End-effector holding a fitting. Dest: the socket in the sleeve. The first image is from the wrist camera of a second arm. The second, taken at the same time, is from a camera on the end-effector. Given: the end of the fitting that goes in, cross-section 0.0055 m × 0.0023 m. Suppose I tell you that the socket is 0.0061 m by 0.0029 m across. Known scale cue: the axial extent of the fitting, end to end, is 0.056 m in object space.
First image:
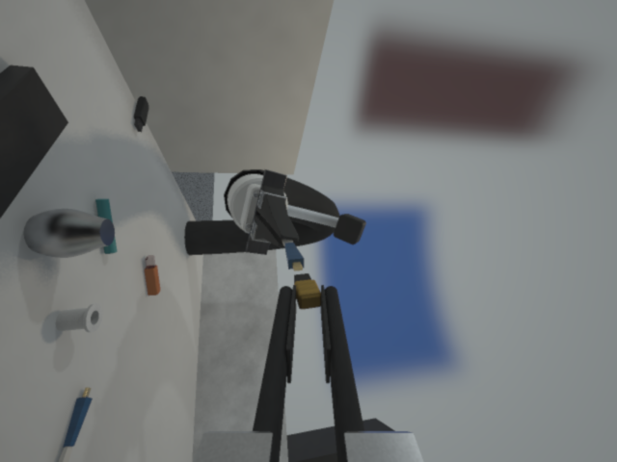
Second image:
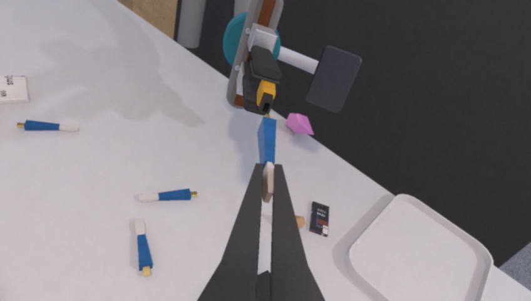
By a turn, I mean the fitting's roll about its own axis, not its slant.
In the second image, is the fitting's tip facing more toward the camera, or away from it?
away
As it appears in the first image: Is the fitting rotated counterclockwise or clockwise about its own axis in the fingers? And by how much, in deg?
counterclockwise, 17°
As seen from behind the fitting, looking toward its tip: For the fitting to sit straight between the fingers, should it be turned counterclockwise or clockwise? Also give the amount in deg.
counterclockwise, 17°
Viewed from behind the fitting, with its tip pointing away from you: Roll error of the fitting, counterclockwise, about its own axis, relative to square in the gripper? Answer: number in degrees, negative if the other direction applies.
-17
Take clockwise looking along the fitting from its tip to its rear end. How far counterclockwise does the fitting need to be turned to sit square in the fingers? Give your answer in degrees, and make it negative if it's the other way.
-17
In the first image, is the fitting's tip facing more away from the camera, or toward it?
toward
